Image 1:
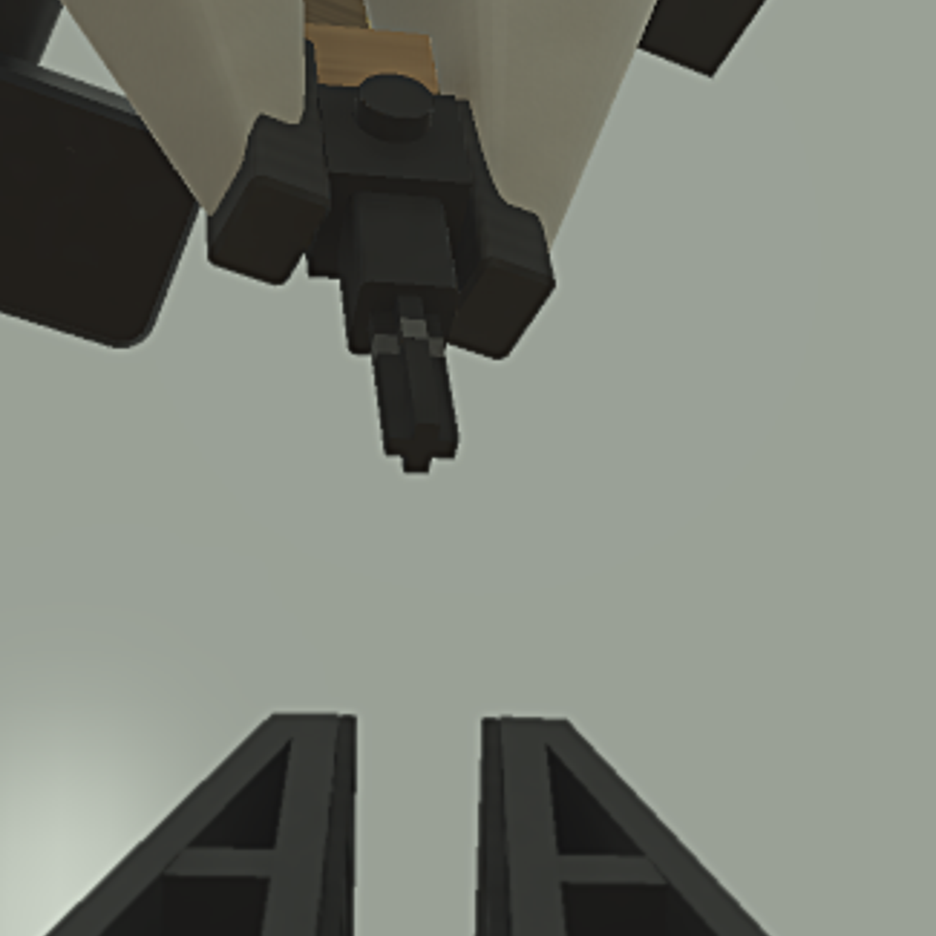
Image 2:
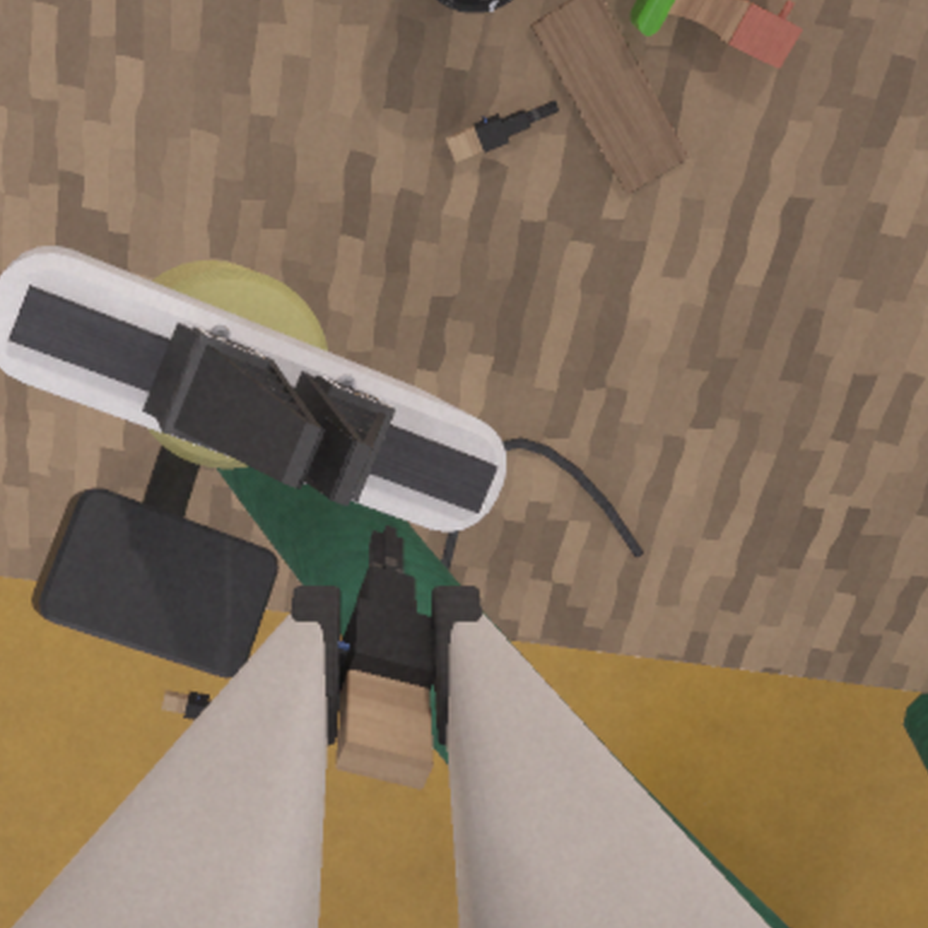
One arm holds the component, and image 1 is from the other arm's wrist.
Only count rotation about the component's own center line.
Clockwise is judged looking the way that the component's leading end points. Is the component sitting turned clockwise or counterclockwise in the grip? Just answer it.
clockwise

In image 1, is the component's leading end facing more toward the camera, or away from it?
toward
